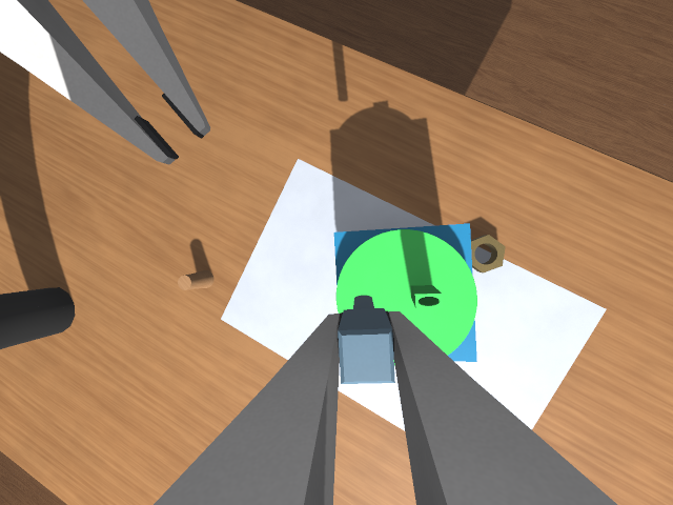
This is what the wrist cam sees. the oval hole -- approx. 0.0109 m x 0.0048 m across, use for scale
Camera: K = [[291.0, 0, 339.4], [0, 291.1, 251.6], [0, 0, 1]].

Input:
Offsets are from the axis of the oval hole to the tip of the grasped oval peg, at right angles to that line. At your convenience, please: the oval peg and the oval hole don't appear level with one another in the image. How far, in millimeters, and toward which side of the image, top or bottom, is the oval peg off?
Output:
Toward the top, 2 mm
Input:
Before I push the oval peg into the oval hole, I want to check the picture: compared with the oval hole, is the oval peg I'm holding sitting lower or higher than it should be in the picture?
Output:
higher
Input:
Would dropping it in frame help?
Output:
Yes
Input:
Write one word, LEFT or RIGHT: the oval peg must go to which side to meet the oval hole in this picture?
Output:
RIGHT
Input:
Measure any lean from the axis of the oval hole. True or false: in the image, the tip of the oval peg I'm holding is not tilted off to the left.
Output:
False
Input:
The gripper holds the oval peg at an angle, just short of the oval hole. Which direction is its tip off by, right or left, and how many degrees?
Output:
Left, 5.7 degrees
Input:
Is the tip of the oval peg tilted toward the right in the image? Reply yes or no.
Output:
no
